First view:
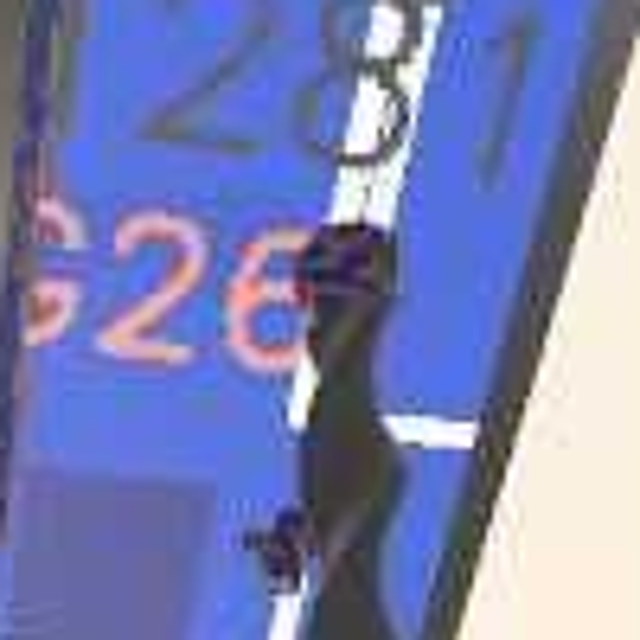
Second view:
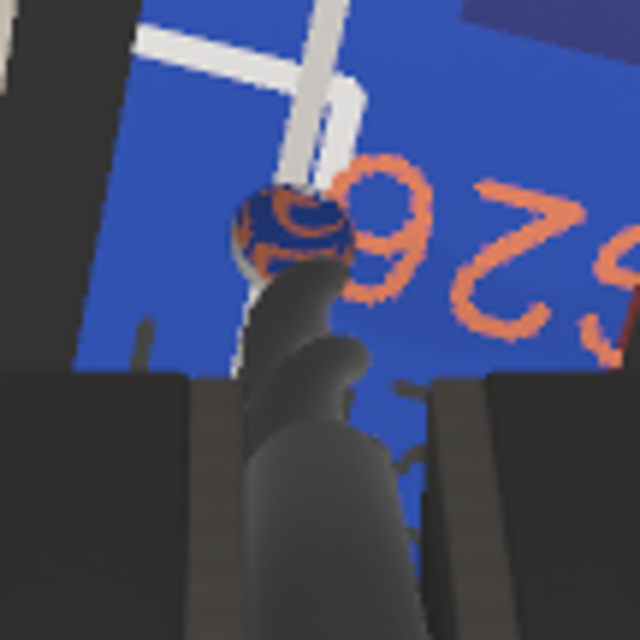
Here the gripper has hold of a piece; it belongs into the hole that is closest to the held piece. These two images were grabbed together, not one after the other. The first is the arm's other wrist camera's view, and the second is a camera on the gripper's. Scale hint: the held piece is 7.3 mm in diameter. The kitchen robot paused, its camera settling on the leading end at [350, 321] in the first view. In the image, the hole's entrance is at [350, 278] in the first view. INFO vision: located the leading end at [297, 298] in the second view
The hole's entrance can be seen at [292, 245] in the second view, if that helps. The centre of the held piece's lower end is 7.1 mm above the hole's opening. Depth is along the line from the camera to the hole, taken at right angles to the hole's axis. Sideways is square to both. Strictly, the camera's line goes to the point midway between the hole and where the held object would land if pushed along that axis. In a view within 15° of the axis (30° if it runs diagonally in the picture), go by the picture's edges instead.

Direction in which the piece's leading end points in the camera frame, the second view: [0.00, -0.35, 0.94]
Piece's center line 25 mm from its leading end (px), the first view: [358, 587]
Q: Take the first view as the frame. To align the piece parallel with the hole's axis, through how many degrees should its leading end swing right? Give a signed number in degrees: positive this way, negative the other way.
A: -13
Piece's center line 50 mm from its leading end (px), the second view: [328, 580]
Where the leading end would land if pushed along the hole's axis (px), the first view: [332, 275]
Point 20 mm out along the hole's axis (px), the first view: [409, 418]
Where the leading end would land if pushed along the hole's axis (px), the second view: [312, 251]
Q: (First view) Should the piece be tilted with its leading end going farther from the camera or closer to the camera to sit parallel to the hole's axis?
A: Farther
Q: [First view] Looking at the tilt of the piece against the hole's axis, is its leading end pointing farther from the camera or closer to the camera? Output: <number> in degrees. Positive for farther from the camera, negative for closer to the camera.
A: -7
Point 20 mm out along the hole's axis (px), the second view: [243, 388]
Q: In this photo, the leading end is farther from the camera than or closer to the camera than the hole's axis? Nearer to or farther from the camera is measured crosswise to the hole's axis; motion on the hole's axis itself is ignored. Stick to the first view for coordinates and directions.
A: Closer
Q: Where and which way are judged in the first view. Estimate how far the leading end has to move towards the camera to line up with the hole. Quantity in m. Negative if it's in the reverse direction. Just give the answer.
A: -0.0008
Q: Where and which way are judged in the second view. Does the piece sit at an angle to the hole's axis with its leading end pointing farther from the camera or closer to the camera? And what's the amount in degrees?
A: Farther, 14°
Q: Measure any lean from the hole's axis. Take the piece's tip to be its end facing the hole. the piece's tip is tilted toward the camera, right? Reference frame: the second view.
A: no
